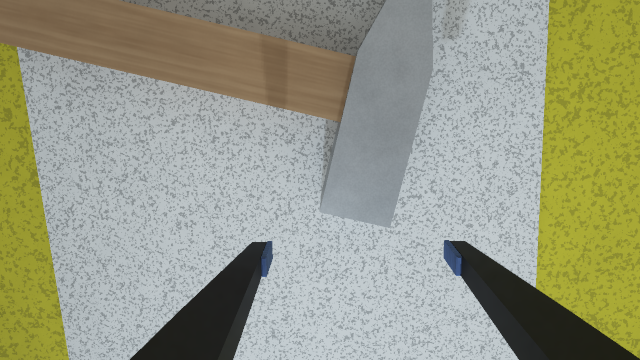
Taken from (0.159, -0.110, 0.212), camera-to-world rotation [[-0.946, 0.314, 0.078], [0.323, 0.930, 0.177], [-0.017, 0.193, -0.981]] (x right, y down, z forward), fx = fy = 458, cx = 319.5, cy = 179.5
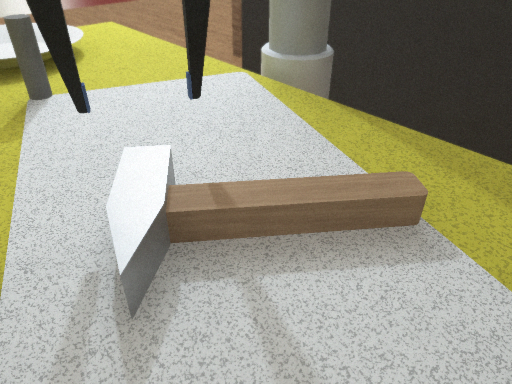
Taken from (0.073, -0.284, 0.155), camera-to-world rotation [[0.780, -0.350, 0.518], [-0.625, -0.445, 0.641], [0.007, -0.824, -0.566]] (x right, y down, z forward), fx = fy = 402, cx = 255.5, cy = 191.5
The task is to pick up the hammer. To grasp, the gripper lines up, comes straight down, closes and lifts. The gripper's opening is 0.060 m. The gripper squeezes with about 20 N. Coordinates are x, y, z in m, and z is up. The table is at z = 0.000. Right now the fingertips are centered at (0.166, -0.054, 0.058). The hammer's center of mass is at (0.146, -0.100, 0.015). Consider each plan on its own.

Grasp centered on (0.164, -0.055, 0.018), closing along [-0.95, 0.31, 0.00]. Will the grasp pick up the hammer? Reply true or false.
false

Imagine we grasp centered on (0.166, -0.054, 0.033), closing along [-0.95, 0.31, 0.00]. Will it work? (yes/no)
no
